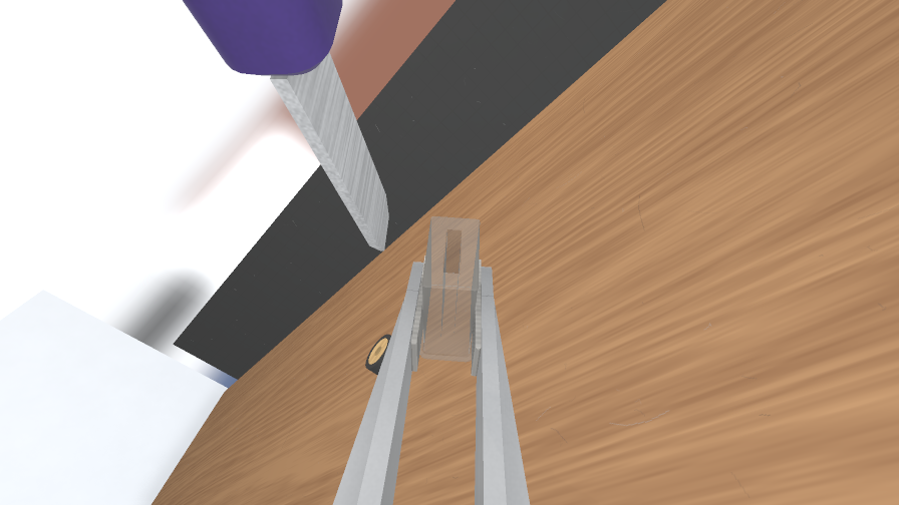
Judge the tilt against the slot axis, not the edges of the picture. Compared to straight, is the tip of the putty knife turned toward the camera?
No

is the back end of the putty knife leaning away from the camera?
no

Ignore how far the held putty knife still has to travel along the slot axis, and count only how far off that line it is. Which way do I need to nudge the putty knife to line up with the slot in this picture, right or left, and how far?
Right, 19.4 mm

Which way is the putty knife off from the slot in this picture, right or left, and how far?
Left, 19.4 mm

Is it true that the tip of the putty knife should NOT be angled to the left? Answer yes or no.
no

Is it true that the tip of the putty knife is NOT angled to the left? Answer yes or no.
yes

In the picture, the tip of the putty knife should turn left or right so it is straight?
left
